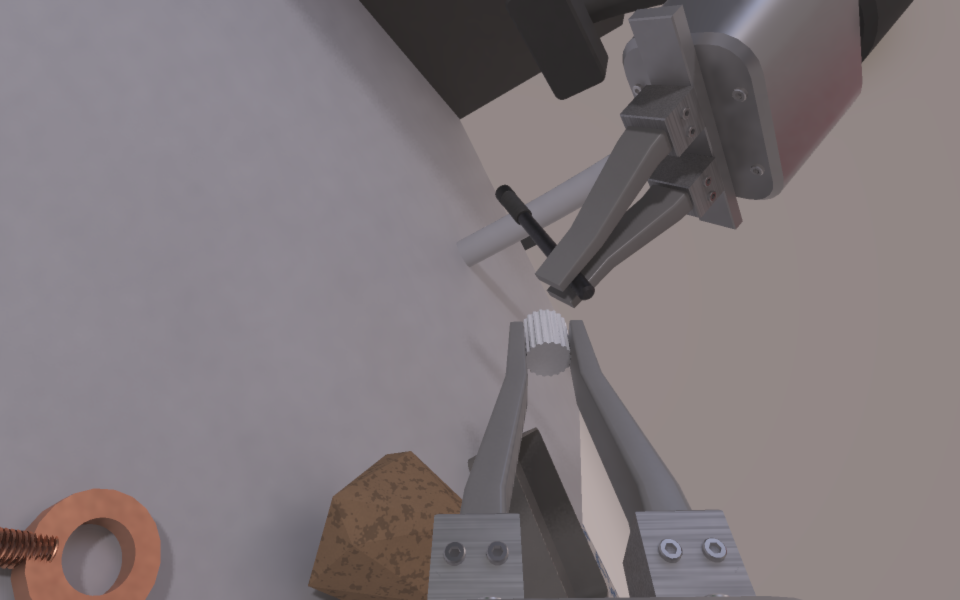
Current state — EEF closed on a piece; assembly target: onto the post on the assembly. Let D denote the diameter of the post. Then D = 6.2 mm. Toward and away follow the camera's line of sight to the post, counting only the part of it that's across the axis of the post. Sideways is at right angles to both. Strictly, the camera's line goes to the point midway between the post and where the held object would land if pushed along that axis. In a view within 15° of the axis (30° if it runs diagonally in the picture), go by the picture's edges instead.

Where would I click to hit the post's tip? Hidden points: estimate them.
(588, 294)

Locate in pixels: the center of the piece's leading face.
(543, 326)

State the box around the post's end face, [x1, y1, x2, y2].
[582, 289, 593, 299]

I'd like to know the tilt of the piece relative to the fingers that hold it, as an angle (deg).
0 deg

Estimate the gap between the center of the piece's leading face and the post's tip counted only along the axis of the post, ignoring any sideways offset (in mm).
10 mm

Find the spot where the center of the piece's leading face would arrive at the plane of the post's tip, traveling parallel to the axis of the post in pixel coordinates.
(531, 308)

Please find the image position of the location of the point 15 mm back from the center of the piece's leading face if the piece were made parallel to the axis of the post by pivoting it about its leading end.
(563, 357)

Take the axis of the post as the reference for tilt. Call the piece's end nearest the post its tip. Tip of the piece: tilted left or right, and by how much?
Right by 16°

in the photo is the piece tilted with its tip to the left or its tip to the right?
right

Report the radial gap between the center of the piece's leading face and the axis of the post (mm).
21 mm
